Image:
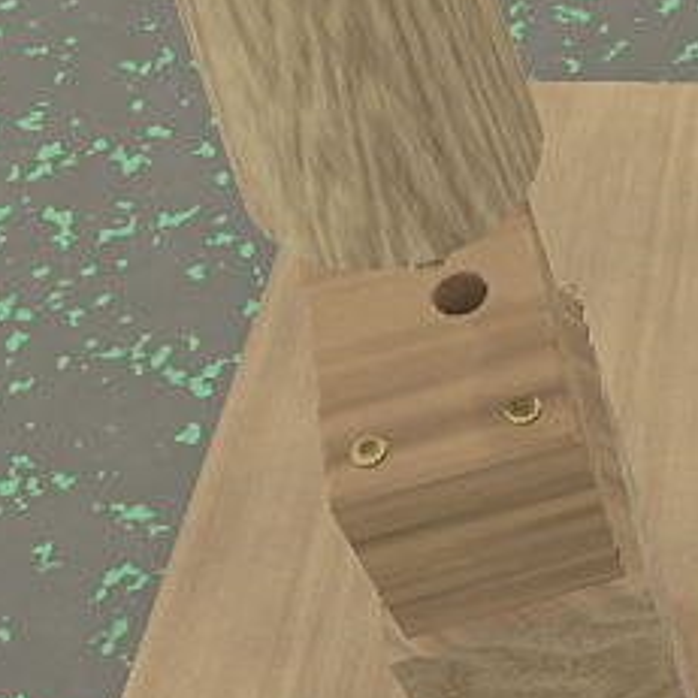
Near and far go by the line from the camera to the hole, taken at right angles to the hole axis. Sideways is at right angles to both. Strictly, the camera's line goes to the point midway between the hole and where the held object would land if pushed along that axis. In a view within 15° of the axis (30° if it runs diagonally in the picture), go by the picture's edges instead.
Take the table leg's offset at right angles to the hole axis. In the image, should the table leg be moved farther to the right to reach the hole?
Yes
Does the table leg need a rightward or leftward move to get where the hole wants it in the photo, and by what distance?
Rightward, 1.7 mm
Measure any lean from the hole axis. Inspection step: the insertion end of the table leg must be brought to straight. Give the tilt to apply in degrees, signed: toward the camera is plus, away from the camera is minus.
3°
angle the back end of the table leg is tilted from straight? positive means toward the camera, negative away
+3°
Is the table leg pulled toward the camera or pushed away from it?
pushed
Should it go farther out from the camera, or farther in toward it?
Farther in toward the camera, 1.3 mm.
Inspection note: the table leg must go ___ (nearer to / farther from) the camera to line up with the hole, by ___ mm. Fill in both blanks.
Nearer to, 1.3 mm
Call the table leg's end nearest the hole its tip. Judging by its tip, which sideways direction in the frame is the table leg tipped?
Left
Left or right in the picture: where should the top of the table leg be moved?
Left
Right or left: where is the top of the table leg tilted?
right
